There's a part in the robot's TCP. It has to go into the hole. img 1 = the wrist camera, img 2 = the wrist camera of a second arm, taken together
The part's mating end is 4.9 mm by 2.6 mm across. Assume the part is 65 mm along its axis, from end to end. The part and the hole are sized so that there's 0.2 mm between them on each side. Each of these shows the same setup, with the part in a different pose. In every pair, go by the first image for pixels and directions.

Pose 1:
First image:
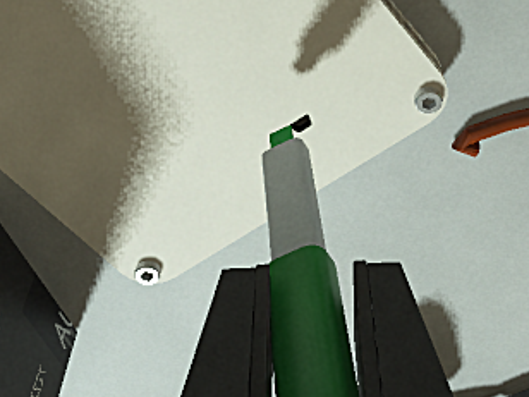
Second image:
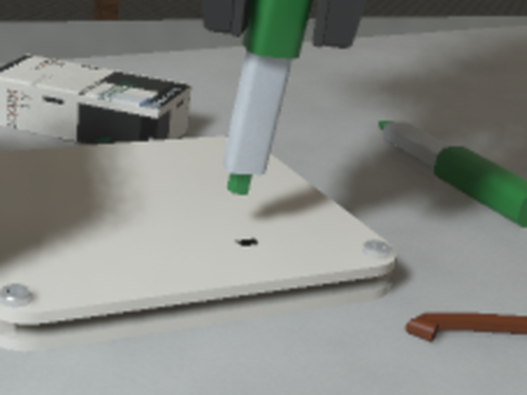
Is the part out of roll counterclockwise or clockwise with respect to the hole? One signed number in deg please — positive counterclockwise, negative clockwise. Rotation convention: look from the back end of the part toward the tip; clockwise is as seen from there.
-11

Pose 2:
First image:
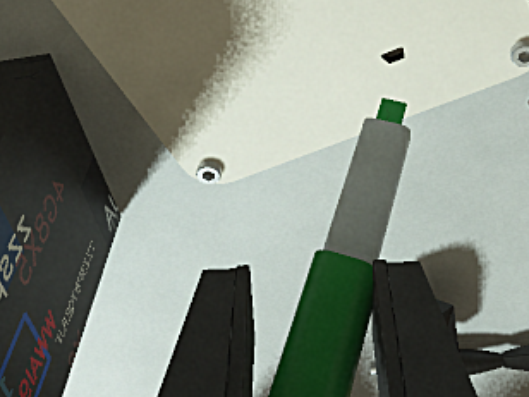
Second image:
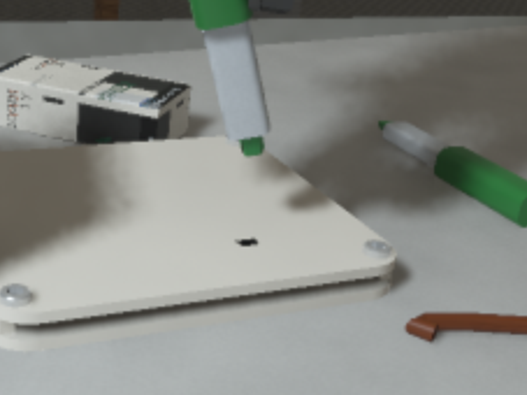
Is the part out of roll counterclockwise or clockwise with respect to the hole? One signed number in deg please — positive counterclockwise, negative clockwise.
-25

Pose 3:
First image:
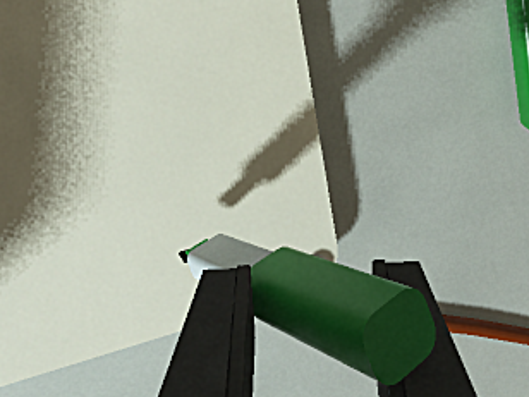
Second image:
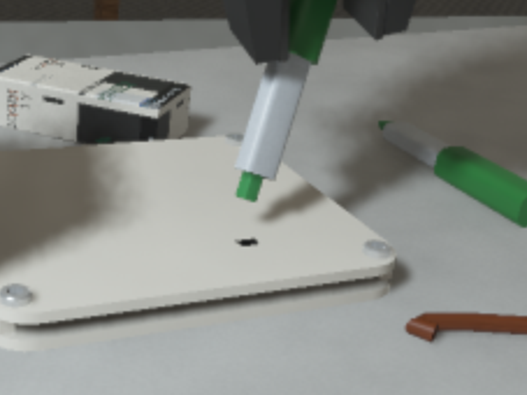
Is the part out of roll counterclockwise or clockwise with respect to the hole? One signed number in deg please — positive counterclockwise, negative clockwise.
6
